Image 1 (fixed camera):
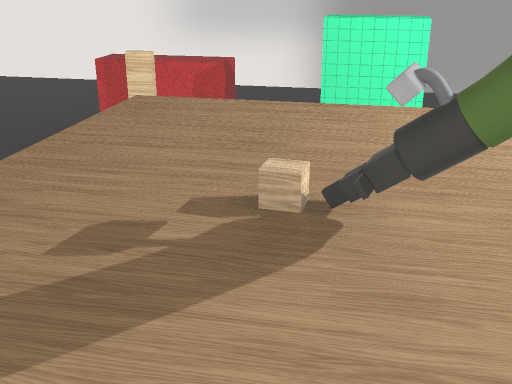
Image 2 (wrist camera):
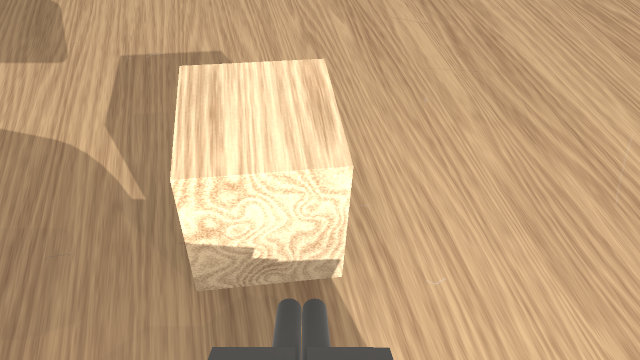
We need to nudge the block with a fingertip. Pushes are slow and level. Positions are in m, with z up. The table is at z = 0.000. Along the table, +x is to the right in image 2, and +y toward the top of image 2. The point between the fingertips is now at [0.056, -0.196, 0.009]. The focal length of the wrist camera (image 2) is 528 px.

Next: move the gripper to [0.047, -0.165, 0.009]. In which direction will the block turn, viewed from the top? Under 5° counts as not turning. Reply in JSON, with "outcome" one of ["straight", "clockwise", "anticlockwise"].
{"outcome": "straight"}
